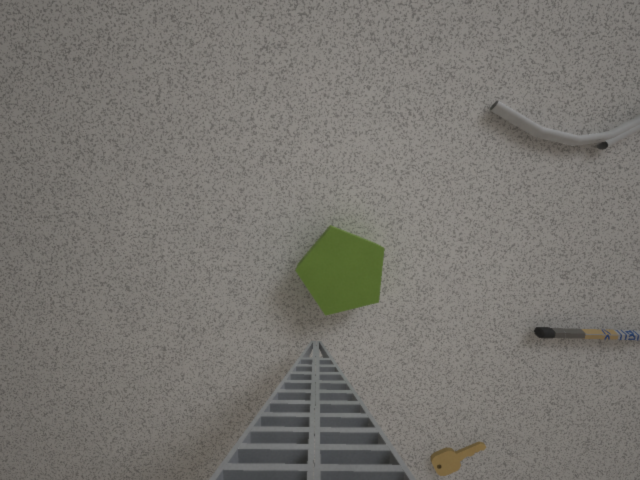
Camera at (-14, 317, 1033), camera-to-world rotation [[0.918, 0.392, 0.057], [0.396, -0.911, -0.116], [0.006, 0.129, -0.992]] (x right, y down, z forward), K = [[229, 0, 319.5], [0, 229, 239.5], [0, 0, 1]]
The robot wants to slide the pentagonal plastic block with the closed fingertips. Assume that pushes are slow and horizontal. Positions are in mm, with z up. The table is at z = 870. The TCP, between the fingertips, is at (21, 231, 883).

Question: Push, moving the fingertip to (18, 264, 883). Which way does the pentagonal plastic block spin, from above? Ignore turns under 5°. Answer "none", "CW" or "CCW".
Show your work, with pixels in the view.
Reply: The push goes from (316, 343) to (331, 300).
In the view, it goes mostly up.
The center of mass is at (341, 269).
The push's line passes through the center of mass.
Pushing up, through the center of mass, slides it with almost no turn.
Answer: none
